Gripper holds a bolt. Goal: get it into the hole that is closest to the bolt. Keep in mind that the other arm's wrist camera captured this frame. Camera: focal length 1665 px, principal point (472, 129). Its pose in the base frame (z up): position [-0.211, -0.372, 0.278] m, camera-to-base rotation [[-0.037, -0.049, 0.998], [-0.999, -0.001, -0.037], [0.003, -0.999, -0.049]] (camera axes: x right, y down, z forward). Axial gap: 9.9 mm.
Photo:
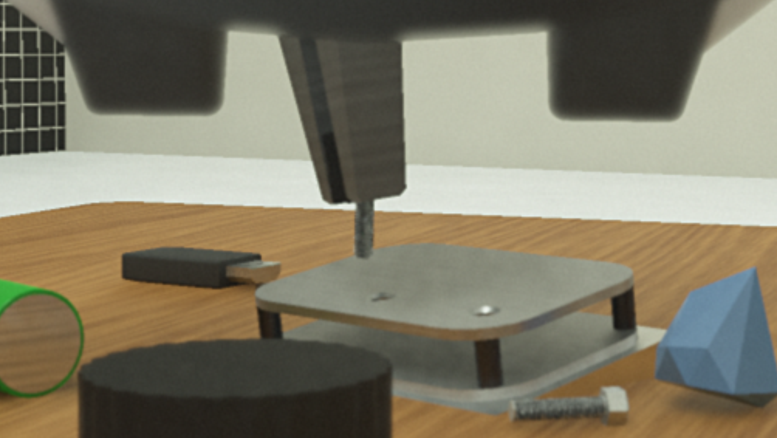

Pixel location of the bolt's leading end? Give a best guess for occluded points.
(363, 254)
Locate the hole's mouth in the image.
(380, 296)
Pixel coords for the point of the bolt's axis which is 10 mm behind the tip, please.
(364, 212)
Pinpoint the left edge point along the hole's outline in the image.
(369, 297)
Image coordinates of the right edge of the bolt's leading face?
(373, 254)
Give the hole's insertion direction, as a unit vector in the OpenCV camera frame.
[0.09, 0.98, 0.15]
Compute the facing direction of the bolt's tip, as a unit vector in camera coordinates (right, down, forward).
[-0.05, 0.88, 0.47]
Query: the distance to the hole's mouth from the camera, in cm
34.4 cm
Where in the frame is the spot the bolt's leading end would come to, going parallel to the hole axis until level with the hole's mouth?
(368, 302)
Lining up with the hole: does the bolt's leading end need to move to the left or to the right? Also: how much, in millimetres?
3 mm right
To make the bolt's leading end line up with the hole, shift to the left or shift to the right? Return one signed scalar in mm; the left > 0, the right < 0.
-3
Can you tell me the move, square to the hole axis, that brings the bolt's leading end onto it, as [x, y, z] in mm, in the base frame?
[3.8, -2.4, 0.6]
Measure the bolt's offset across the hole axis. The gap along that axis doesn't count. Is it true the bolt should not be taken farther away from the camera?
No
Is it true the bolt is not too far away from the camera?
Yes
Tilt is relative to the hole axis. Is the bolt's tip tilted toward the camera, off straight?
No.
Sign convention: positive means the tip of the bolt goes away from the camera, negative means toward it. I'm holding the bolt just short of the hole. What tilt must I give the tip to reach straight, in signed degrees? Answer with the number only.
-20
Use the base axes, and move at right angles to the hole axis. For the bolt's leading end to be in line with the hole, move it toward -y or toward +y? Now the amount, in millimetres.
2 mm -y
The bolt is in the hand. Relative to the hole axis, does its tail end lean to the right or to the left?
right
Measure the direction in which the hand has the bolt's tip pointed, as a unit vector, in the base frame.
[0.43, 0.04, -0.90]
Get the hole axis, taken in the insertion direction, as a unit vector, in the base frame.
[0.10, -0.10, -0.99]
